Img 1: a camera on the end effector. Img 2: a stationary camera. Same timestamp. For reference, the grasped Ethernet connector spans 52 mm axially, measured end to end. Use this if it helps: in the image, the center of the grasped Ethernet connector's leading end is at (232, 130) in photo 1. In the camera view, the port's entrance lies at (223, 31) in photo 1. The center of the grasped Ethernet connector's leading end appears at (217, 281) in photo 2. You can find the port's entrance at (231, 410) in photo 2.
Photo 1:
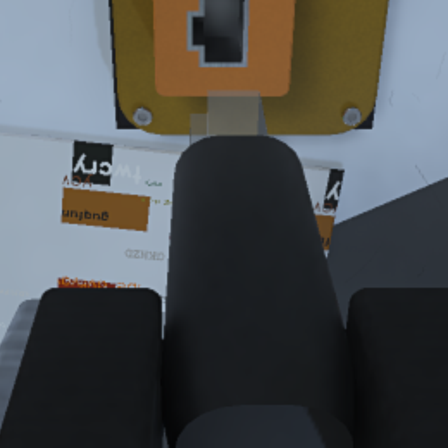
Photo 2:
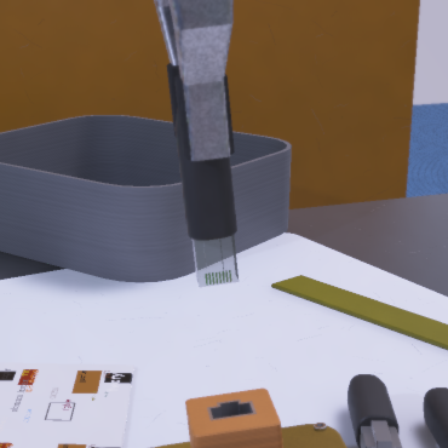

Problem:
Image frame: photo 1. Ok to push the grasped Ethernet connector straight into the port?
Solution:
Yes. It's lined up and straight, so push it straight in.
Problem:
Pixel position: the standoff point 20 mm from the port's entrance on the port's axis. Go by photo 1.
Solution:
(227, 70)
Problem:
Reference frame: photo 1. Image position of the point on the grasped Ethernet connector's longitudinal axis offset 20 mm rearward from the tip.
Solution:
(239, 212)
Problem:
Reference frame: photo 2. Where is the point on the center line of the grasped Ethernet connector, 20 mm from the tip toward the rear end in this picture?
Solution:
(210, 215)
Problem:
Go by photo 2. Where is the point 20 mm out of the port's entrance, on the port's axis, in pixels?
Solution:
(225, 350)
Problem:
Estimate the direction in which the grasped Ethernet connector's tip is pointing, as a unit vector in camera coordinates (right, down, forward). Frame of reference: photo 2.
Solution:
[0.11, 0.95, 0.29]
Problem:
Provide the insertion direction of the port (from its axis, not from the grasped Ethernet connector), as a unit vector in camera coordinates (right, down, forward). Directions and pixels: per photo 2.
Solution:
[0.11, 0.95, 0.29]
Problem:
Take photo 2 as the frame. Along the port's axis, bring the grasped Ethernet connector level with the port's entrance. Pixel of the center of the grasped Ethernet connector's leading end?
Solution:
(231, 410)
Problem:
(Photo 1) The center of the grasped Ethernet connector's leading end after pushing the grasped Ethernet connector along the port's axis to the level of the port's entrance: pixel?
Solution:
(223, 30)
